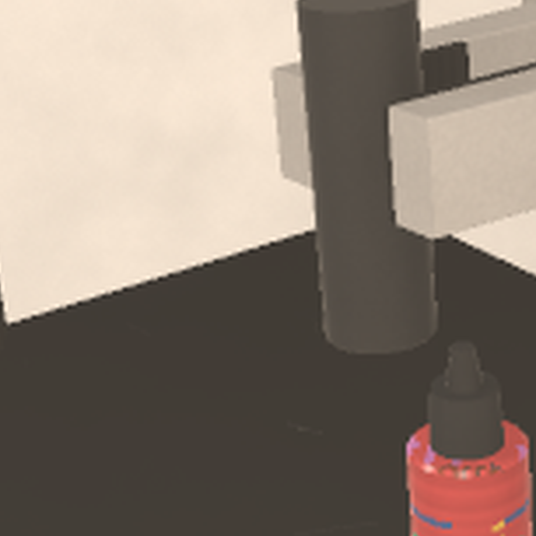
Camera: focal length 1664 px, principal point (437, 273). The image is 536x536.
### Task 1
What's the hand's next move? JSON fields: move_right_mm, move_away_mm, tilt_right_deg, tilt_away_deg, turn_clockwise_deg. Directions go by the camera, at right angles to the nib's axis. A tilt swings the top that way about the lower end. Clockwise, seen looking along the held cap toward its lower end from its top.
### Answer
{"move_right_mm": 9.6, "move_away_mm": 8.5, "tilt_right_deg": 0, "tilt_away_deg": -2, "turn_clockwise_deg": 0}
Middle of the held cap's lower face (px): (381, 331)
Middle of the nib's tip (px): (462, 346)
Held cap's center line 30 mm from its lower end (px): (362, 81)
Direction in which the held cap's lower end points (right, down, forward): [0.06, 0.93, 0.37]
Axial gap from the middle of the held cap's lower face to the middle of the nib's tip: 6.7 mm
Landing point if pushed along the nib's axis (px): (384, 383)
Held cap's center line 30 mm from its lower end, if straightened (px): (362, 83)
